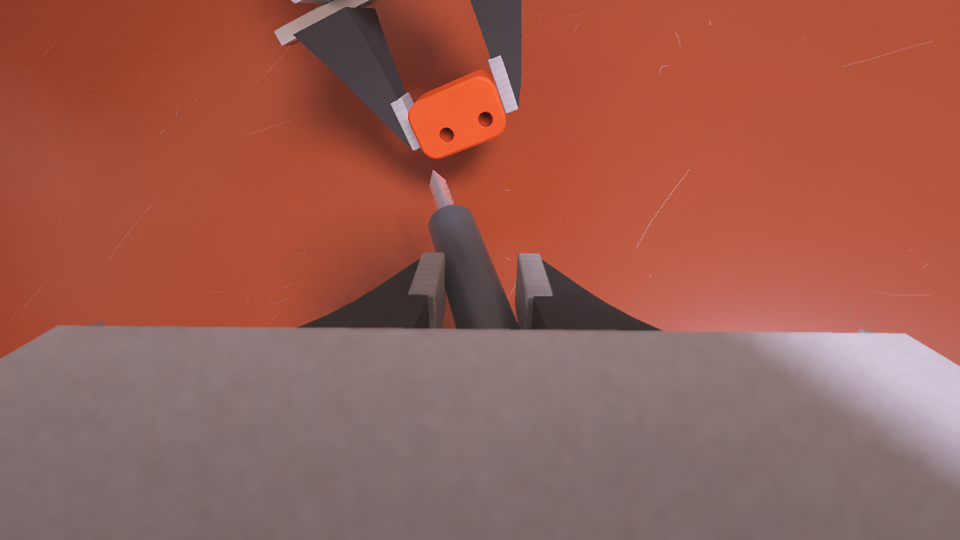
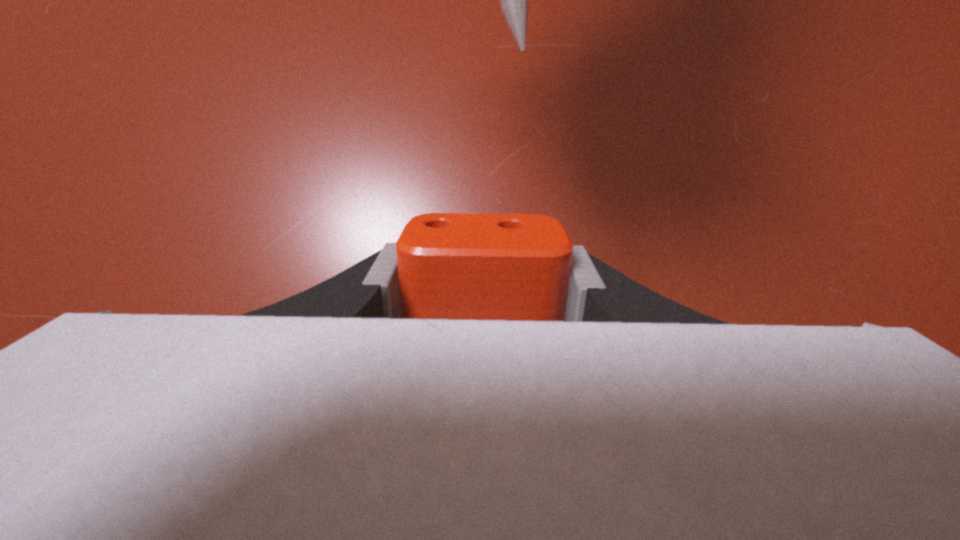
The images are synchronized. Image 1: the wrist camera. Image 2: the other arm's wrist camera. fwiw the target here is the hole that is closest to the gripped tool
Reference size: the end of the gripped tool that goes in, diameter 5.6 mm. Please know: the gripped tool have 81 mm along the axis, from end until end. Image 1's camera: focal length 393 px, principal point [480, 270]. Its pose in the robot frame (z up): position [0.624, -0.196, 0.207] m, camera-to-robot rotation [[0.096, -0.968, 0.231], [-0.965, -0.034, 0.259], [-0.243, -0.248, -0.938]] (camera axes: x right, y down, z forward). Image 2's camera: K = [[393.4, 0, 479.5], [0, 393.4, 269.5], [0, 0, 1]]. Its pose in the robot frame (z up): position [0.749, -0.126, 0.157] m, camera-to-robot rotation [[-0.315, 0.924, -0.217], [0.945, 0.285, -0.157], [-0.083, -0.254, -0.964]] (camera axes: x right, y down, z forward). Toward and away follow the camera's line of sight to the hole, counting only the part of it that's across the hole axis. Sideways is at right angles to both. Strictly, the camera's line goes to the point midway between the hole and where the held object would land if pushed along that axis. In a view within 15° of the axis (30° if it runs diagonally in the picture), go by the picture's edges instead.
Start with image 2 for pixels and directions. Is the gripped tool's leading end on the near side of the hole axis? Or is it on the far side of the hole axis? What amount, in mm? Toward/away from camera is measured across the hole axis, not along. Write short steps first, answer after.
Image 2: tip at [522, 51], hole at [510, 223]
Image 1: tip at [433, 171], hole at [446, 135]
Let g be the gap along the axis, d the offset away from image 2's camera, and s the offset to the right in image 2
s ≈ 0.8 mm
In image 2 it looks 34.9 mm out along the axis: 0.94 g + 0.34 d = 34.9
In image 1 it looks 1.4 mm across the axis (right is positive): 0.72 d - 0.69 s = 1.4
Solving: g = 36.1 mm, d = 2.7 mm
=> Far side, 2.7 mm
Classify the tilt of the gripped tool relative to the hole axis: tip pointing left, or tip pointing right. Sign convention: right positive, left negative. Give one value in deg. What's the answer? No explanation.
+14
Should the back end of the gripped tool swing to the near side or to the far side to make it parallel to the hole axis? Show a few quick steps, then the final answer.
If it were straight, the gripped tool would be seen about 93° from end-on
It's seen about 109° from end-on
Its back end leans 109 - 93 = 16° to the far side, so its tip points to the near side
=> Near side
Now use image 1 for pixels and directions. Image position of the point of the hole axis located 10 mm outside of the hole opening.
[443, 142]
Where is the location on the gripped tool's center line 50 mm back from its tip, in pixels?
[467, 270]
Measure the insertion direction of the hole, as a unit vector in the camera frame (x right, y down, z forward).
[0.06, -0.55, 0.83]
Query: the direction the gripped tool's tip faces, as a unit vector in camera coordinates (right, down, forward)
[-0.26, -0.69, 0.68]
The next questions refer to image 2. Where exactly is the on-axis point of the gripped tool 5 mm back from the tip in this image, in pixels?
[518, 25]
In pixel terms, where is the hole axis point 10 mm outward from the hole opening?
[512, 182]
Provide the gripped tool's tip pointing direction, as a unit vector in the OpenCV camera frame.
[0.20, 0.97, 0.14]
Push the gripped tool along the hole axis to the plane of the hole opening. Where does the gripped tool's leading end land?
[514, 220]
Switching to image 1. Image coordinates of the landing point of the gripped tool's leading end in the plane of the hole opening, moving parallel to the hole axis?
[447, 142]
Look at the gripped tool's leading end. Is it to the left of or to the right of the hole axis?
Right
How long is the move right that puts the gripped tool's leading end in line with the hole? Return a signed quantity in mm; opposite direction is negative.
-1.4
